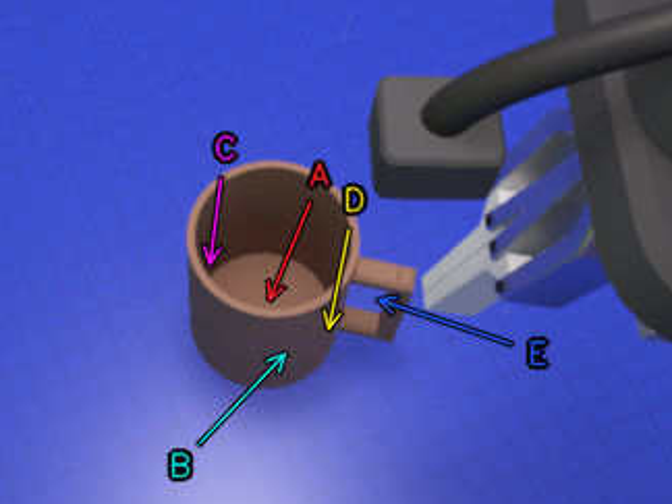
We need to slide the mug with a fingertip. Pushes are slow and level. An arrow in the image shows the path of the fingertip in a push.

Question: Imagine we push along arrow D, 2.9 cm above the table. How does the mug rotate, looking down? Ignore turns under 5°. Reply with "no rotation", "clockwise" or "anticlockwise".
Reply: clockwise
